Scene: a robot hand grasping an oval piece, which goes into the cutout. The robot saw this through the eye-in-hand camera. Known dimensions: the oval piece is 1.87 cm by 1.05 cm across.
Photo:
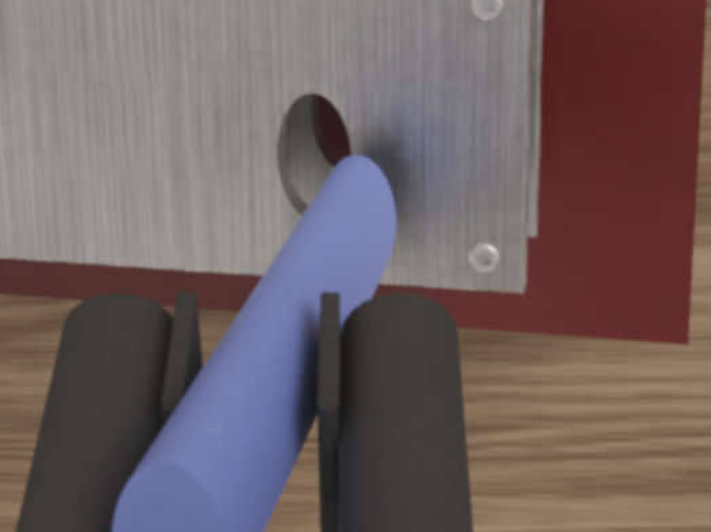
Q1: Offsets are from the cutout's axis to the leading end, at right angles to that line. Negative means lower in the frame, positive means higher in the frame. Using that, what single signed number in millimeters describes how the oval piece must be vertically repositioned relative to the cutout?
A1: +6.2 mm

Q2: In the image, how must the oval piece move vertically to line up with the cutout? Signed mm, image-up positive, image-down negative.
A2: +6.2 mm
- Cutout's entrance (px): (314, 158)
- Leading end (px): (358, 220)
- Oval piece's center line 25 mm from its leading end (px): (316, 295)
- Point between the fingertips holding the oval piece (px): (262, 358)
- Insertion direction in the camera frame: [0.20, -0.27, 0.94]
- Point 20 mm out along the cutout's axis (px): (278, 208)
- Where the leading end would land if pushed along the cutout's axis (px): (367, 203)
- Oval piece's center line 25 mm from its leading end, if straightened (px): (317, 295)
